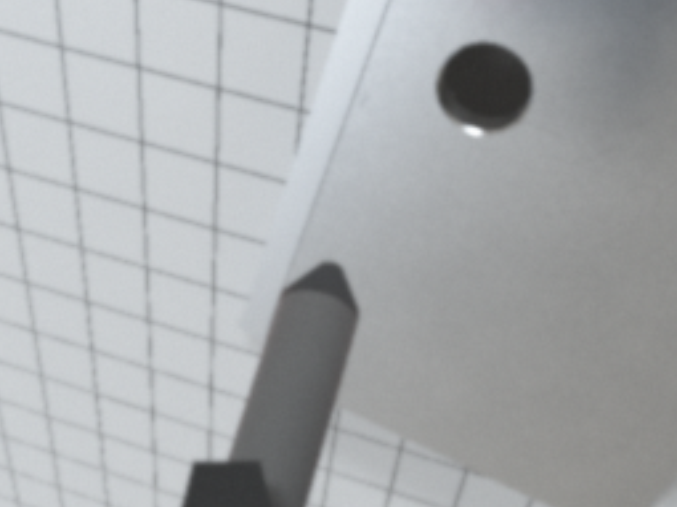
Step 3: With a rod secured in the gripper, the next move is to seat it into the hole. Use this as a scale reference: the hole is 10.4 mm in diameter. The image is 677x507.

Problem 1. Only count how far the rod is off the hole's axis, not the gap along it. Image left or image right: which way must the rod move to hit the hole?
Image right
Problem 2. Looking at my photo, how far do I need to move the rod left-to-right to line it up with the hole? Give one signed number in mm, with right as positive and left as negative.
+6.0 mm
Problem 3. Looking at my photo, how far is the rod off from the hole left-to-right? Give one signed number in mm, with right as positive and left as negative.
-6.0 mm
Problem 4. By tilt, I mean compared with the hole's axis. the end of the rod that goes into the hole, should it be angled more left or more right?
right
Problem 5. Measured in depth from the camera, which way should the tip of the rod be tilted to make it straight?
Away from the camera
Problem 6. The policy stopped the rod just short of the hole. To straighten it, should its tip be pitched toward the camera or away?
Its tip should be pitched away from the camera.
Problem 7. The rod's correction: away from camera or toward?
Toward the camera.
